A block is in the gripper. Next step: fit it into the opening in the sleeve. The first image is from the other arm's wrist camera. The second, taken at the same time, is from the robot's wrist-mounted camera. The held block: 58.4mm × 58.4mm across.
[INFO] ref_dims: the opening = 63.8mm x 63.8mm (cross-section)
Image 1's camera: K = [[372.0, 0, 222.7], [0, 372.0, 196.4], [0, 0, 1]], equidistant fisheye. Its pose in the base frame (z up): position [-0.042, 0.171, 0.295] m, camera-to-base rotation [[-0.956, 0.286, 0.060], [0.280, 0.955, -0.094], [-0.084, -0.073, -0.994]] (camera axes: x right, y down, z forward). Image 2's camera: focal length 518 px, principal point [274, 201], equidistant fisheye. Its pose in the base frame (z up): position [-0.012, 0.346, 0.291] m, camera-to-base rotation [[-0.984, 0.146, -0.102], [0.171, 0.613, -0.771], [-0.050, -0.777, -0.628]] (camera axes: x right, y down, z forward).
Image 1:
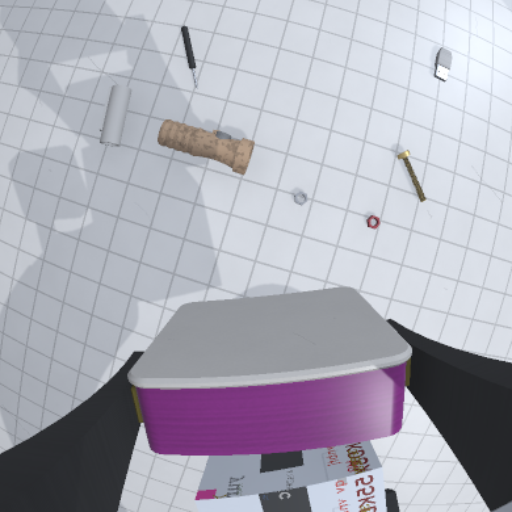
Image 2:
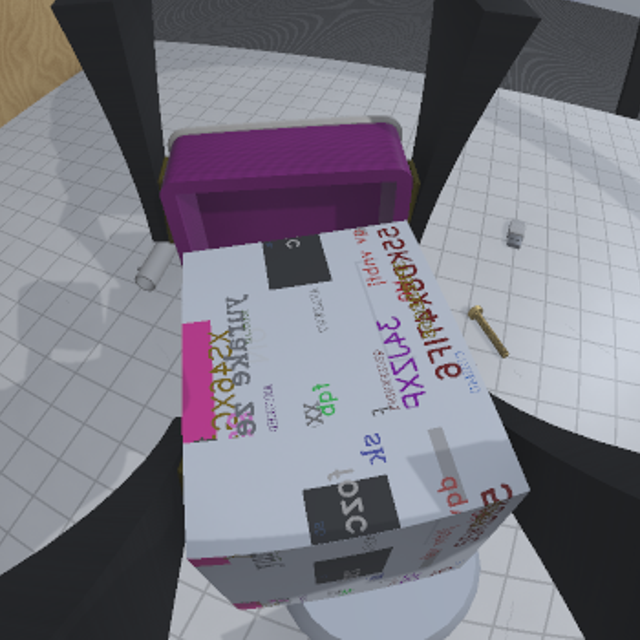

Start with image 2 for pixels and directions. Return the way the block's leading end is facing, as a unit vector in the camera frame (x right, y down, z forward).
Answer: [-0.12, -0.58, 0.80]

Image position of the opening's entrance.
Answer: [291, 261]

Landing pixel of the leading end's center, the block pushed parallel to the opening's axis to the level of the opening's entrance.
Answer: [299, 253]

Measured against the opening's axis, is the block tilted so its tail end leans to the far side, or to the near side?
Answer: Near side

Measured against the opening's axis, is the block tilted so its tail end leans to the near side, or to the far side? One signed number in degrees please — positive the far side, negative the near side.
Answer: -7

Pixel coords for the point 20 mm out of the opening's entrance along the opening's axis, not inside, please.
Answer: [293, 311]

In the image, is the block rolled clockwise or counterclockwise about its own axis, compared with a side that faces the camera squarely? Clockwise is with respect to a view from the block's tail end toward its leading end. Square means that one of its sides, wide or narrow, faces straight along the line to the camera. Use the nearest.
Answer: Clockwise

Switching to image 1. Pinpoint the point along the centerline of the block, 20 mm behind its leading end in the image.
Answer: [294, 482]

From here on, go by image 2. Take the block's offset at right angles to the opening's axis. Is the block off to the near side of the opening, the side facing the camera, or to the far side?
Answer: near

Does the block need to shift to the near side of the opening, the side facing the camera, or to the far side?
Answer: far

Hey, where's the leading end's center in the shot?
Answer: [302, 312]

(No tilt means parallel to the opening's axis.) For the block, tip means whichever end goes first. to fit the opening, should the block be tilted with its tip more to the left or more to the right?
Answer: right

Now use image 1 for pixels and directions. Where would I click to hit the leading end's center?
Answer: [285, 443]

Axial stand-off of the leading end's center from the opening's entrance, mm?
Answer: 23 mm

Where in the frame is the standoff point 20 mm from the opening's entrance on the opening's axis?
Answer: [277, 433]

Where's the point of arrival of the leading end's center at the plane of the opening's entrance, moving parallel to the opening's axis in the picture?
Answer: [281, 393]

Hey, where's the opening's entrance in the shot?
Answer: [273, 390]

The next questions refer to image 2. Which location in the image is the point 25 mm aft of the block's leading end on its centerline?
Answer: [317, 382]

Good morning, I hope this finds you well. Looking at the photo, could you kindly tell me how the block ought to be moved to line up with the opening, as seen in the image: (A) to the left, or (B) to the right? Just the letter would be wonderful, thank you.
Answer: A

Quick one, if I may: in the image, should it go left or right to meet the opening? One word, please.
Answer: left
